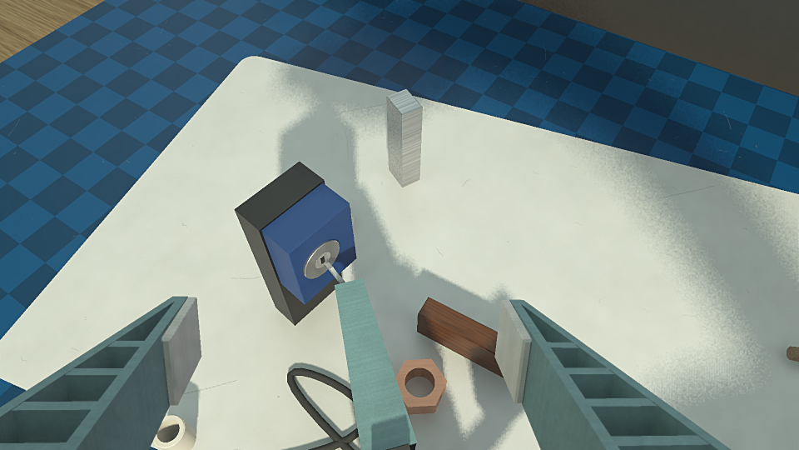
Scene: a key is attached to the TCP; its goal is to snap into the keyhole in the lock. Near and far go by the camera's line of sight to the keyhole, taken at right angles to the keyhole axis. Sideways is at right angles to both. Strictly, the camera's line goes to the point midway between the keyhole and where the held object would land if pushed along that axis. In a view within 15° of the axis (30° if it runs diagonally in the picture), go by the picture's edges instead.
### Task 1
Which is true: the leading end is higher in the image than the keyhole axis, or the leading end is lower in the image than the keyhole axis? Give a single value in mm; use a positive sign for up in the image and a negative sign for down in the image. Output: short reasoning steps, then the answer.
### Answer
Leading end at (327, 263), keyhole at (322, 260)
Gap along the axis ≈ 3.8 mm
Pushed straight in, it lands at (322, 260)
Its miss has a component of 0.0 px up in the image
Scale that way ≈ 1.66 px/mm
Offset = 0.0 / 1.66 = 0.0 mm
=> 0.0

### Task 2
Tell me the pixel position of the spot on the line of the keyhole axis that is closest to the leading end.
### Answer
(327, 263)

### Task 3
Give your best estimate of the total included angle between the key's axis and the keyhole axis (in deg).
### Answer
10
